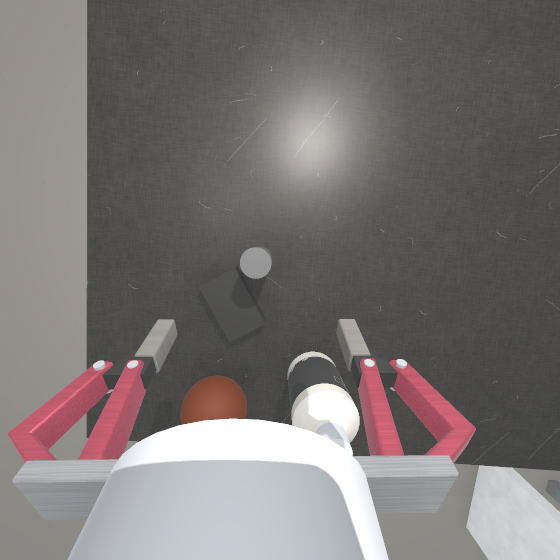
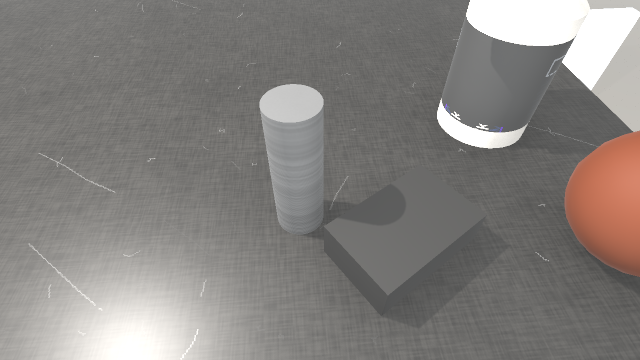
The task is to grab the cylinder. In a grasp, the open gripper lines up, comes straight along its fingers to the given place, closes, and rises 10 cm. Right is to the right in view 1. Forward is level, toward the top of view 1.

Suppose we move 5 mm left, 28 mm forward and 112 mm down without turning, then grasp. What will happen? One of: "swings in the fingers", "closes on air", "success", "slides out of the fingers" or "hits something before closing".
success

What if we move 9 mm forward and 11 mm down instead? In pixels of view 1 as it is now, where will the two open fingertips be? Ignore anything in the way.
(182, 307) and (333, 307)

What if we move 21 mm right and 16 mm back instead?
(213, 353) and (370, 352)
